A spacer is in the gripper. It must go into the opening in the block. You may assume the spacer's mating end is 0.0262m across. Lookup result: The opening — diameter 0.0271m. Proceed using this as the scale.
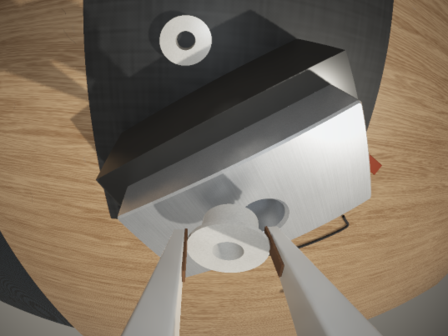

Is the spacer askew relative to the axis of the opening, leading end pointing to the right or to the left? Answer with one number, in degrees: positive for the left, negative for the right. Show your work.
Leading end at [230, 224]
10 mm back along its center line: [228, 240]
If it were straight, that would be at [233, 240]
The difference has a component of 4.0 px to the left
At about 2.29 px/mm, that's 4.0 / 2.29 = 1.7 mm
Its rear end leans asin(1.7 / 10) = 10° that way, so its leading end points to the right
Answer: -10

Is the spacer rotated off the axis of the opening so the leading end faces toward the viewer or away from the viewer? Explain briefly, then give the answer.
Leading end at [230, 224]
10 mm back along its center line: [228, 240]
If it were straight, that would be at [233, 240]
The difference has a component of 0.8 px toward the viewer
At about 1.36 px/mm, that's 0.8 / 1.36 = 0.6 mm
Its rear end leans asin(0.6 / 10) = 3° that way, so its leading end points away from the viewer
Answer: Away

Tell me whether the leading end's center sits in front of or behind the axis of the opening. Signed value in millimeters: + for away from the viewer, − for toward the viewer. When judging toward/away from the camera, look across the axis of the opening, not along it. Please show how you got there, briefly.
Leading end at [230, 224], opening at [262, 219]
Gap along the axis ≈ 11.9 mm
Pushed straight in, it lands at [227, 206]
Its miss has a component of 21.0 px toward the viewer
Scale that way ≈ 1.27 px/mm
Offset = 21.0 / 1.27 = 16.5 mm
Answer: -16.5

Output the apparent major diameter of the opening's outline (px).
49

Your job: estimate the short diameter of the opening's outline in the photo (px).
31

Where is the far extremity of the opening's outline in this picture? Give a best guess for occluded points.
[265, 233]

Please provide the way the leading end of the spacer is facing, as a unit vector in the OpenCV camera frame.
[0.16, -0.46, 0.87]

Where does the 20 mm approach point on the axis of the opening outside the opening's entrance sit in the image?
[271, 247]

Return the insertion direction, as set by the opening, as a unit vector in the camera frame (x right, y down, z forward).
[-0.02, -0.47, 0.88]

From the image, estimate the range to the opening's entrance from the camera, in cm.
13.4 cm

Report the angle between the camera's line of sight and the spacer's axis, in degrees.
48
